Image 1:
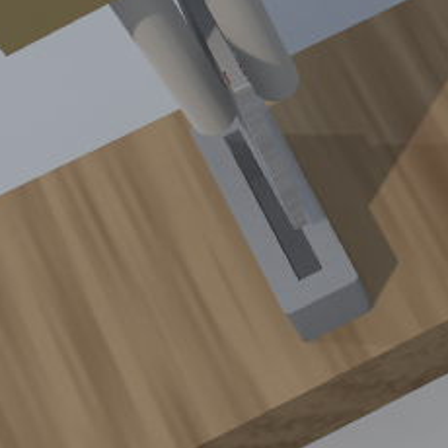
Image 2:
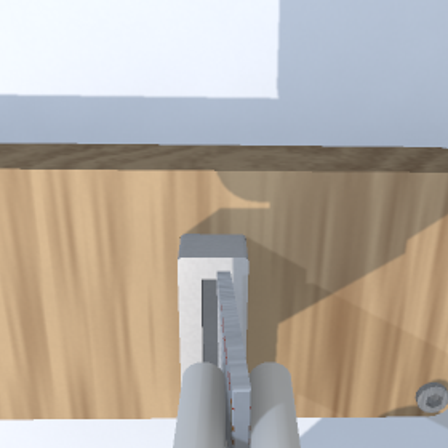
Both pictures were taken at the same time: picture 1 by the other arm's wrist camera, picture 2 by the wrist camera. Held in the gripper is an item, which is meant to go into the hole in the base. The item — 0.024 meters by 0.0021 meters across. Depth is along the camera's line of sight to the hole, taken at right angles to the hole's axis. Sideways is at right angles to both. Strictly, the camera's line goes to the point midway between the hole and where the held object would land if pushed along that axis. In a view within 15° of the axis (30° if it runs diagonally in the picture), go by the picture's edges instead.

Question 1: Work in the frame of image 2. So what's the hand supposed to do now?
Swing the item's rear end 3 deg left, pivoting on its leading end. Move the item 0.19 cm left and 0.41 cm away from the camera. Then push it straight in.
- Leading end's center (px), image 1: (264, 159)
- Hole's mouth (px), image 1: (272, 201)
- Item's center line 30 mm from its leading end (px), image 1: (202, 17)
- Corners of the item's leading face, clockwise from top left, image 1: (221, 96), (234, 90), (309, 224), (295, 230)
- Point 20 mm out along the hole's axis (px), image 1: (228, 123)
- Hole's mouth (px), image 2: (213, 346)
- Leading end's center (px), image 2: (224, 337)
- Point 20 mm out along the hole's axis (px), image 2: (213, 419)
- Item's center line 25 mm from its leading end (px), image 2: (236, 435)
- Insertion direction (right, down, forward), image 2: [-0.03, -0.48, 0.88]
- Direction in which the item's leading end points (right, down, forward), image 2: [-0.08, -0.48, 0.88]
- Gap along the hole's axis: 0.37 cm
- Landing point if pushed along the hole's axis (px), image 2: (223, 326)
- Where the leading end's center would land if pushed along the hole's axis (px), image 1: (271, 173)
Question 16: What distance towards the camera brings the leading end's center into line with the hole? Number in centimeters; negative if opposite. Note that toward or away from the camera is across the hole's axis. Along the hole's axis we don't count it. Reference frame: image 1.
0.41
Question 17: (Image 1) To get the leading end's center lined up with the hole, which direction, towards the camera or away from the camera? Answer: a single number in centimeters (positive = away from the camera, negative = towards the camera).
-0.41
